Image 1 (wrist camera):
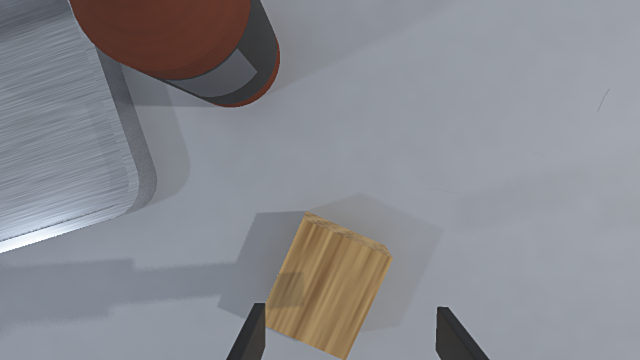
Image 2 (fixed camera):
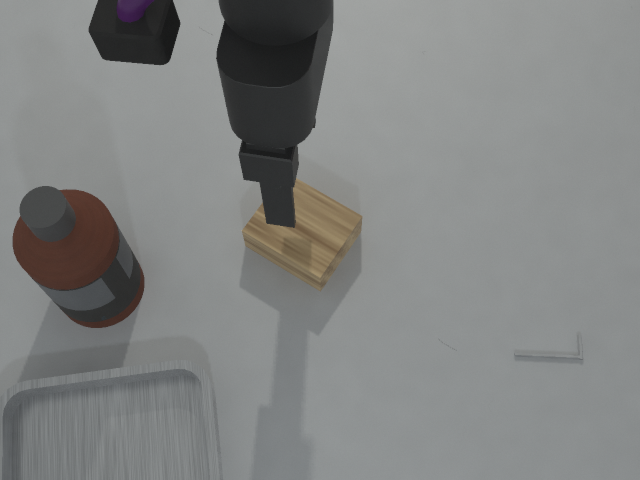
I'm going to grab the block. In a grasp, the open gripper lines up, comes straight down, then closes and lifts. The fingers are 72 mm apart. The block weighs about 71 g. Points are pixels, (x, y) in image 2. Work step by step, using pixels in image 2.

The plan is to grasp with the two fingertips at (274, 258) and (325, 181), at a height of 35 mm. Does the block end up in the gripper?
Way in: clear.
Between the pads: nothing. They close 5 mm short of it.
Answer: No.
